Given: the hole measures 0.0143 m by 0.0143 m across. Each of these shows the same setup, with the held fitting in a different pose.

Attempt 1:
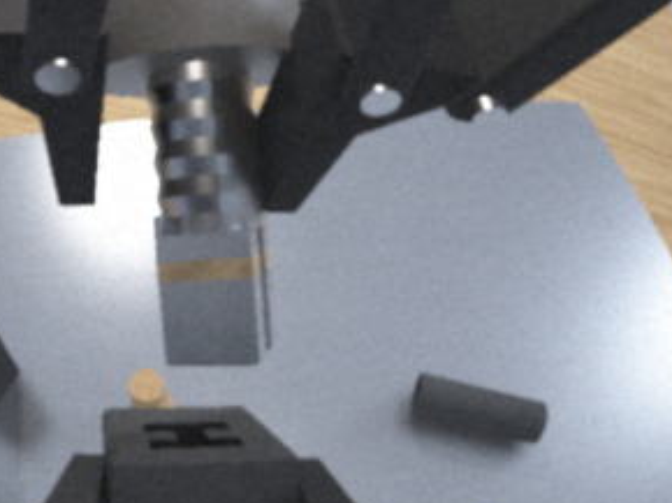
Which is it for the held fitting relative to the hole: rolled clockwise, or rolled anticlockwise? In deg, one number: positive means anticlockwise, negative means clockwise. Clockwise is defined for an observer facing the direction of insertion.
-28

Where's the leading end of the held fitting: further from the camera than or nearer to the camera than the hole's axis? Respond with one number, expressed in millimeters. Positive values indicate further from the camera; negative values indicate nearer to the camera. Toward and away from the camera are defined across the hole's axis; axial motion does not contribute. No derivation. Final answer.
-0.8

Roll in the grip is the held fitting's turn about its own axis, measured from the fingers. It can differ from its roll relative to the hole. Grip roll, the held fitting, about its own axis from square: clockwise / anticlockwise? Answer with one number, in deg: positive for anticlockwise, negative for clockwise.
-27
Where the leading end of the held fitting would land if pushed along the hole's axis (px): [222, 436]
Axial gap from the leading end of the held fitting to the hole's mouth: 13.0 mm

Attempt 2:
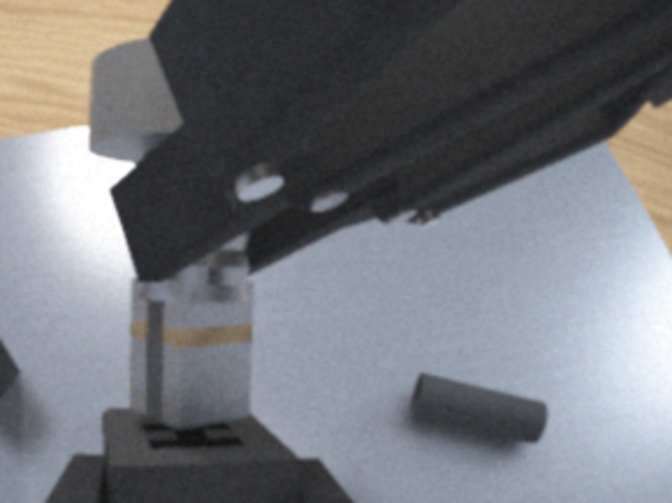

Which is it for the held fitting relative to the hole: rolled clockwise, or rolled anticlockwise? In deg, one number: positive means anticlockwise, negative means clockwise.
28

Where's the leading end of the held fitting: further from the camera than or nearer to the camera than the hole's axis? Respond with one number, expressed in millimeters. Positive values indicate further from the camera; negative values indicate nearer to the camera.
4.2

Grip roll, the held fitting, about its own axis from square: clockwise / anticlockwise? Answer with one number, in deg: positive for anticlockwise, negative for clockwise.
-14
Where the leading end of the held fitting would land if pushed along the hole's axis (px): [188, 427]
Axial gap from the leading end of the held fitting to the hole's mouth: 2.1 mm

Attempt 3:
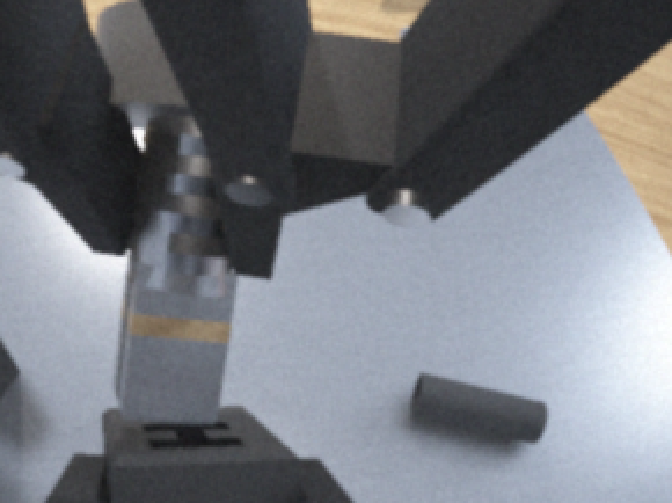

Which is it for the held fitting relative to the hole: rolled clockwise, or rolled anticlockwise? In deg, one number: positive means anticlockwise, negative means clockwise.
2

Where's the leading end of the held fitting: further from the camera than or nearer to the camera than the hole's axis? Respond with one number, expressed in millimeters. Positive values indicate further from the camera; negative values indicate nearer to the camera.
-2.0

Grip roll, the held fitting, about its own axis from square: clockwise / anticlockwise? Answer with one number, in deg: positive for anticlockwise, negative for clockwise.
25
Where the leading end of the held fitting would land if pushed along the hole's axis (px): [161, 437]
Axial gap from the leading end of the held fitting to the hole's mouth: 4.8 mm

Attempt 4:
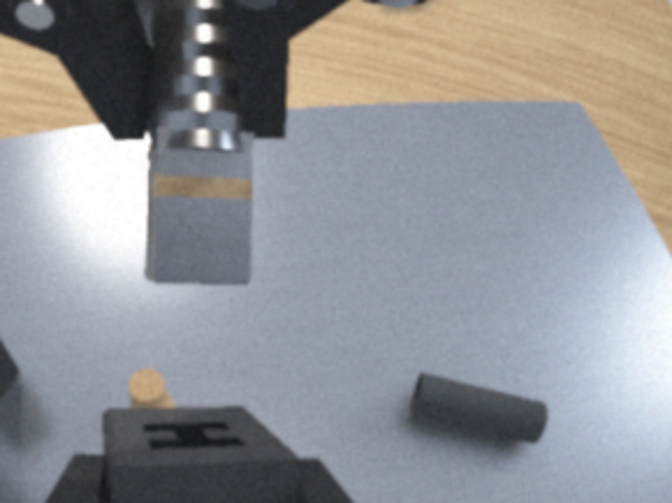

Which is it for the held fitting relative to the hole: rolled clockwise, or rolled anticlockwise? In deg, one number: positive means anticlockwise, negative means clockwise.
0

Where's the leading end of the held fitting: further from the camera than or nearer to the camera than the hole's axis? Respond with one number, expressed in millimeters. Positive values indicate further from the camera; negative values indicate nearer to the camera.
-0.1

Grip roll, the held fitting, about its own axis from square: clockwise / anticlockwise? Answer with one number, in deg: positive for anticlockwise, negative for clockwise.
23
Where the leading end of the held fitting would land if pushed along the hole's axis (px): [191, 434]
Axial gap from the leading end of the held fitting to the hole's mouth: 23.9 mm

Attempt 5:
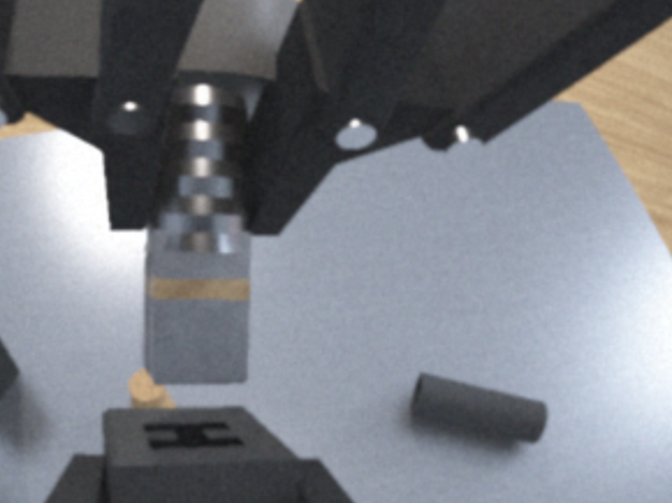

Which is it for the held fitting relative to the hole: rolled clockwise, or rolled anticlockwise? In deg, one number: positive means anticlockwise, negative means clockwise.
0

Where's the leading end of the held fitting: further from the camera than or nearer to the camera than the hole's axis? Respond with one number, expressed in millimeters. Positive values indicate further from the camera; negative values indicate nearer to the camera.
0.0

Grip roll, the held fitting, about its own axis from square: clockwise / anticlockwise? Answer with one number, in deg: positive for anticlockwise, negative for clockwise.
0
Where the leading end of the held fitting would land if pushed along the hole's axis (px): [190, 434]
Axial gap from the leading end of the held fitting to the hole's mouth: 9.4 mm

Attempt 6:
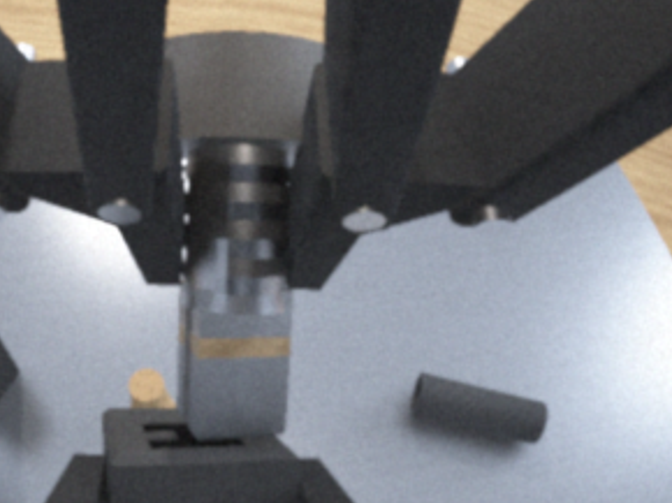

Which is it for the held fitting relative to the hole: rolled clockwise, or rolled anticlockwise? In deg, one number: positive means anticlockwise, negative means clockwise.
3

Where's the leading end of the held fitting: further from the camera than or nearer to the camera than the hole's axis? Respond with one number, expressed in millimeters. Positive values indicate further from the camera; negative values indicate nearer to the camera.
1.5

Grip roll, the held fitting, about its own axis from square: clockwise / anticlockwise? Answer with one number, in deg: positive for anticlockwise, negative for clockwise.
16
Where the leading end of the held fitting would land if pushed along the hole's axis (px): [228, 432]
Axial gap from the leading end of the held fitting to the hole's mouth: 1.5 mm

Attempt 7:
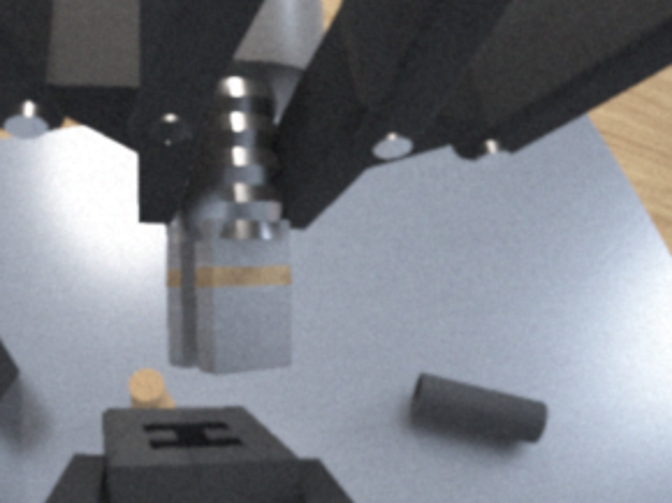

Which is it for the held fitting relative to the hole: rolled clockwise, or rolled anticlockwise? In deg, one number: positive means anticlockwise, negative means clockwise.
20

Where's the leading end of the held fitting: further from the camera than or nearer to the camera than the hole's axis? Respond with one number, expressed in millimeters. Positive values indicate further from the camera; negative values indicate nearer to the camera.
0.5

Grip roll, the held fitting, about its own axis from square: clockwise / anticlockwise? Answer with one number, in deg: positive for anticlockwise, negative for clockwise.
20
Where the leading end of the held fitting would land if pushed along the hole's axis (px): [227, 434]
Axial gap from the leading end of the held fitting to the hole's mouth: 11.0 mm

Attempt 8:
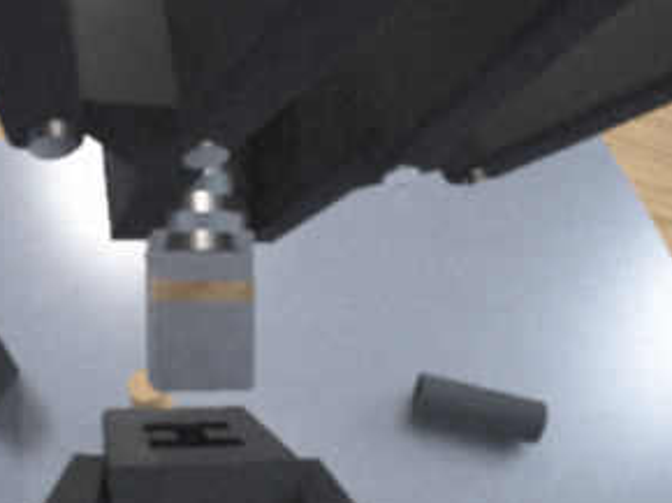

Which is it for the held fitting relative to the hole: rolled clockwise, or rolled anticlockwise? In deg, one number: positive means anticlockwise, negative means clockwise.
-1

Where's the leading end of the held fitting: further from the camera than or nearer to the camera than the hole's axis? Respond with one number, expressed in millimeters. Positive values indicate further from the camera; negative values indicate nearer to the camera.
-4.9

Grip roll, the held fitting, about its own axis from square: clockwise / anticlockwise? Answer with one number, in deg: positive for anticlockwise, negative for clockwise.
-15
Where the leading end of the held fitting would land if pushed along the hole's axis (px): [195, 443]
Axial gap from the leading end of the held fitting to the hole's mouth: 8.8 mm
